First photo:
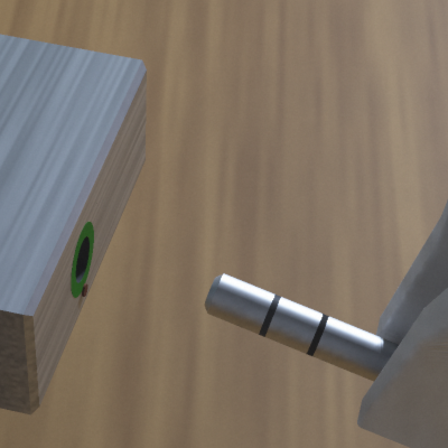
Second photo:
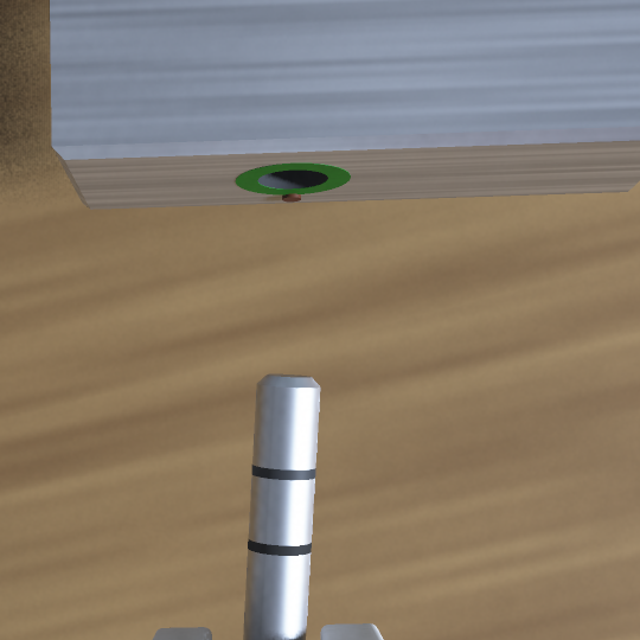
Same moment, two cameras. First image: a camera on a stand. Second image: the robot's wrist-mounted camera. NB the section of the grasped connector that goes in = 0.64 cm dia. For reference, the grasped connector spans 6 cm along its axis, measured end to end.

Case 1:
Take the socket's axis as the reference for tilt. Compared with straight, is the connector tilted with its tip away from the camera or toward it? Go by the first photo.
It's tilted with its tip toward the camera.

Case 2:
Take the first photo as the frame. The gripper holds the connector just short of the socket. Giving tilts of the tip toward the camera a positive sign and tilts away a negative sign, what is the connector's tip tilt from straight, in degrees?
+4°

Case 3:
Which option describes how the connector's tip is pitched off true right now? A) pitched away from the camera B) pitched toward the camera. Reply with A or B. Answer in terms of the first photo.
B

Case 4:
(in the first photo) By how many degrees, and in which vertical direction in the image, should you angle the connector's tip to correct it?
11° down

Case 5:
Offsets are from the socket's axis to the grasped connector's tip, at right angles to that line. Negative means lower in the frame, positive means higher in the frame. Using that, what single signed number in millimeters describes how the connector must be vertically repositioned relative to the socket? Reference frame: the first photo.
+0.8 mm

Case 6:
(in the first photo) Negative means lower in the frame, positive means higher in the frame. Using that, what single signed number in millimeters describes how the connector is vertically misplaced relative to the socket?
-0.8 mm
